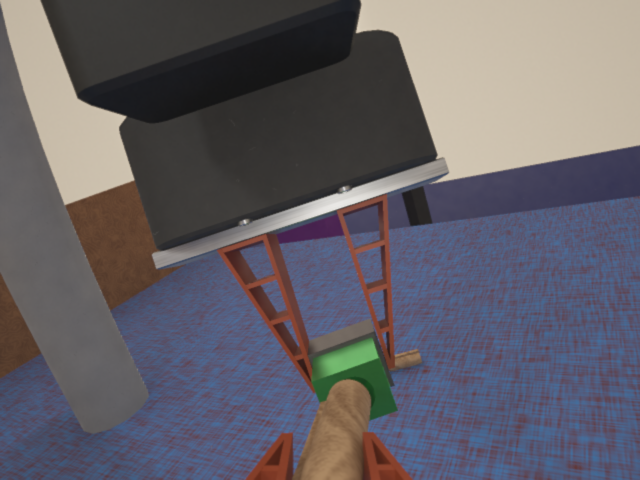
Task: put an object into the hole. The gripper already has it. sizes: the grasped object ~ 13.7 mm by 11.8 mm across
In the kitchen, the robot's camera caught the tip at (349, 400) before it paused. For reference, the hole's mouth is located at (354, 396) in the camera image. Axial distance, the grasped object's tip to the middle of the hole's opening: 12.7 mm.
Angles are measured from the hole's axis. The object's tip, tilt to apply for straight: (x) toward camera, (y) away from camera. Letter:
x

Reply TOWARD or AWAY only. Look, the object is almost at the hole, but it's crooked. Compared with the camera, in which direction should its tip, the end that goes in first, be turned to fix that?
TOWARD

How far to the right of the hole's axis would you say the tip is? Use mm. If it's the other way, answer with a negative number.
-2

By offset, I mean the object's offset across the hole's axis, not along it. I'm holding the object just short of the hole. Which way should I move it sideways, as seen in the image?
Right.

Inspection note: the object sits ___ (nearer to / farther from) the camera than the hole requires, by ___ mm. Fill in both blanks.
Nearer to, 5 mm

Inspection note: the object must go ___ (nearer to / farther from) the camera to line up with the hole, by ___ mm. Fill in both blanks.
Farther from, 5 mm

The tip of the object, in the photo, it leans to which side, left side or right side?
right

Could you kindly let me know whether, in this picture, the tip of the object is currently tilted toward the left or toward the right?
The tip is tilted toward the right.
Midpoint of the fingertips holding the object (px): (327, 458)
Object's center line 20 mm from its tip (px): (340, 438)
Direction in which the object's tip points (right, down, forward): [0.15, -0.05, 0.99]
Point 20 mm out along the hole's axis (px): (360, 433)
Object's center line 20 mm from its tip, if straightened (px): (354, 443)
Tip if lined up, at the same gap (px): (358, 418)
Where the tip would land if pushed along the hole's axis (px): (347, 380)
